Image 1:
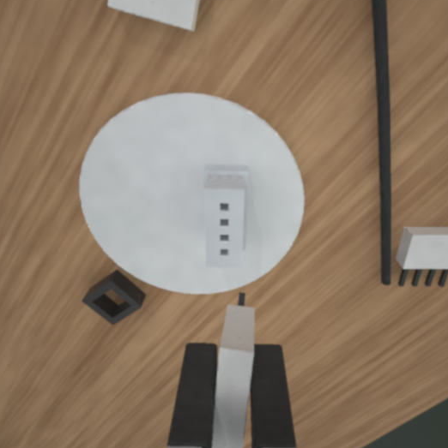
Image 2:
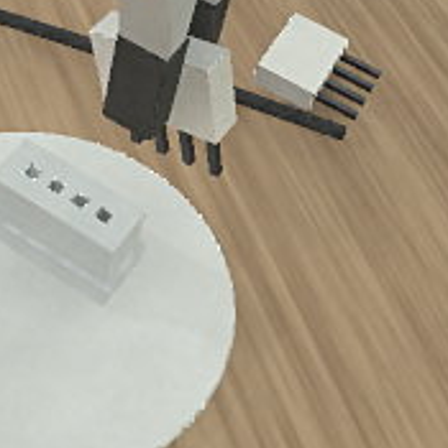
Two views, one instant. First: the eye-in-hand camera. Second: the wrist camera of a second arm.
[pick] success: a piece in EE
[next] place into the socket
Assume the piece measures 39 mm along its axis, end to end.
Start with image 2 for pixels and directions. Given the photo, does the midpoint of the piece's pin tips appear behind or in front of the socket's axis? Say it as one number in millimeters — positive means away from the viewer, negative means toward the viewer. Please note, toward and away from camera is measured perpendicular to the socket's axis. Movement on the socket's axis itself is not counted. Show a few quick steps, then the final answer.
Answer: Image 2: leading end at (176, 156), socket at (68, 192)
Image 1: leading end at (239, 323), socket at (224, 231)
Let g be the gap along the axis, d the offset away from image 2's camera, and s the offset to the right in image 2
s ≈ 25.6 mm
In image 2 it looks 13.7 mm out along the axis: 0.59 g + 0.8 d - 0.06 s = 13.7
In image 1 it looks 35.8 mm out along the axis: 0.53 g - 0.38 d + 0.76 s = 35.8
Solving: g = 29.1 mm, d = -2.4 mm
Answer: -2.4
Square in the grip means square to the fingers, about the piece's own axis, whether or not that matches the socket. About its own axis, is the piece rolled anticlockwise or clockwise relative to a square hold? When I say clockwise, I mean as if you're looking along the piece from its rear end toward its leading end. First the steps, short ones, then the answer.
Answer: Across its leading end, its midline runs from (134, 138) to (220, 174)
Square in the fingers, that would run from (132, 141) to (222, 171)
So it's rolled about 4° clockwise
Answer: Clockwise
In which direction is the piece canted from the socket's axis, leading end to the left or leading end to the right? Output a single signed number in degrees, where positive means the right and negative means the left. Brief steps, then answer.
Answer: Leading end at (176, 156)
10 mm back along its center line: (171, 128)
If it were straight, that would be at (183, 131)
The difference has a component of 11.8 px to the left
At about 4.05 px/mm, that's 11.8 / 4.05 = 2.9 mm
Its rear end leans asin(2.9 / 10) = 17° that way, so its leading end points to the right
Answer: +17
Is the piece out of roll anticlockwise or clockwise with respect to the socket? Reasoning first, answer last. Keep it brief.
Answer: Across its leading end, its midline runs from (134, 138) to (220, 174)
Matched to the socket, that would run from (132, 141) to (221, 172)
So it's rolled about 4° clockwise
Answer: Clockwise
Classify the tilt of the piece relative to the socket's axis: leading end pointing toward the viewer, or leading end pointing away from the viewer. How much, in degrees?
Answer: 3° toward
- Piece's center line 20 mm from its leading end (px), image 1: (235, 358)
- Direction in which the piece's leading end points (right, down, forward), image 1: [0.06, -0.14, 0.99]
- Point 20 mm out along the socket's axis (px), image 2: (75, 148)
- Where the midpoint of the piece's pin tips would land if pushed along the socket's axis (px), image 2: (156, 220)
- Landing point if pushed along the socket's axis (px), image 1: (239, 274)
